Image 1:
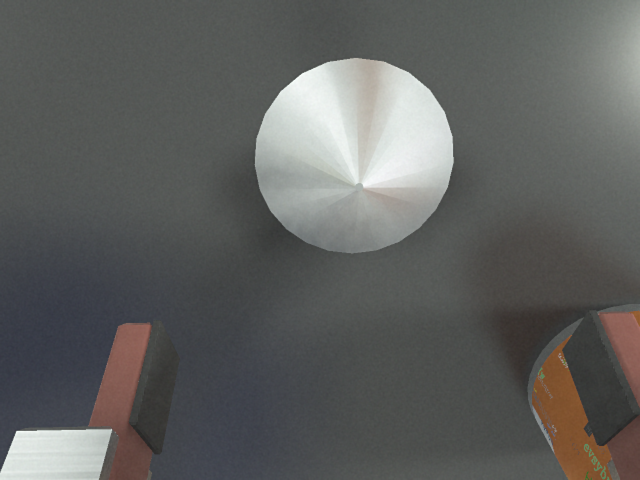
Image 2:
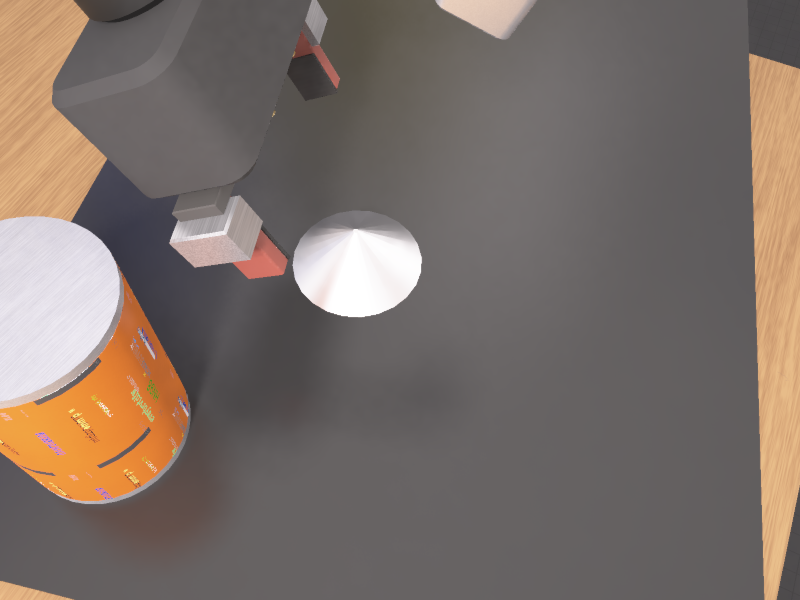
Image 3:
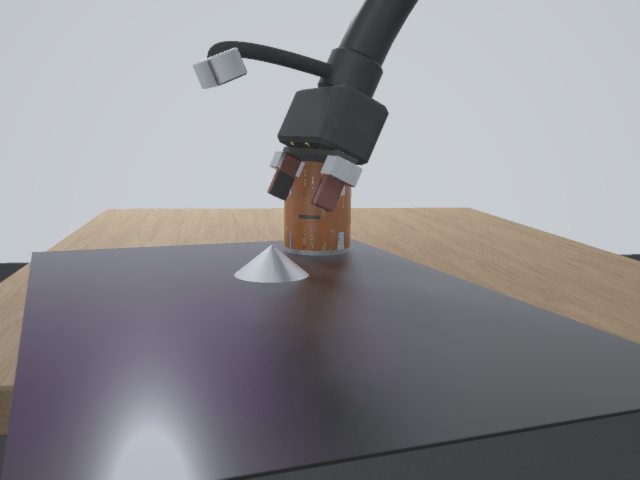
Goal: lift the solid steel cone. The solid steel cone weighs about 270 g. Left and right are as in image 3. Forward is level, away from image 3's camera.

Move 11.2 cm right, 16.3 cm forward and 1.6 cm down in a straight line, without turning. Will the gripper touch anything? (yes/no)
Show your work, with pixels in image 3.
Path of the gripper's tip: (297, 202) to (398, 203)
Height above the table: 6.6 cm to 5.0 cm
After 2.2 cm, a finger hits the can at (310, 163).
Answer: yes
